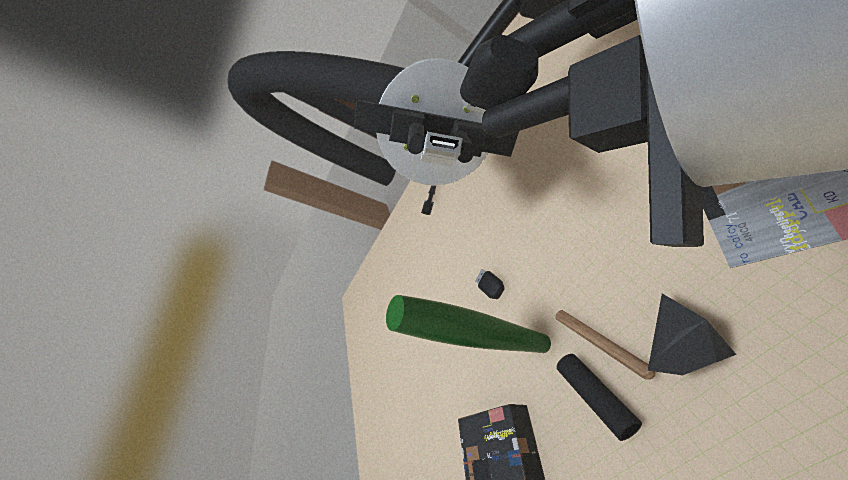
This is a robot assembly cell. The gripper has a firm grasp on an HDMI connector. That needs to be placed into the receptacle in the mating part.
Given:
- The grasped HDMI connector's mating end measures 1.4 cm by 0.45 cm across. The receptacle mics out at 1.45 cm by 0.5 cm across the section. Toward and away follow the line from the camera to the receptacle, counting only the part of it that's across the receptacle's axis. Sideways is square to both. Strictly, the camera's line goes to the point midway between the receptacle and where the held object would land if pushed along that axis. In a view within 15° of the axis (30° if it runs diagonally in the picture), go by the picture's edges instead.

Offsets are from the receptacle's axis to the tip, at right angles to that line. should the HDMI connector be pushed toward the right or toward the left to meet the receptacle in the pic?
toward the left

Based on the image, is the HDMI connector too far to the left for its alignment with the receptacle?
No

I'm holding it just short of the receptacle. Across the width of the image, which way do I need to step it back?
To the left.

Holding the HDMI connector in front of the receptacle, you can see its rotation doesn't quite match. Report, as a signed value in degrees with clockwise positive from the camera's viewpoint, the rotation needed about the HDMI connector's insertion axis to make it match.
-10.5 degrees
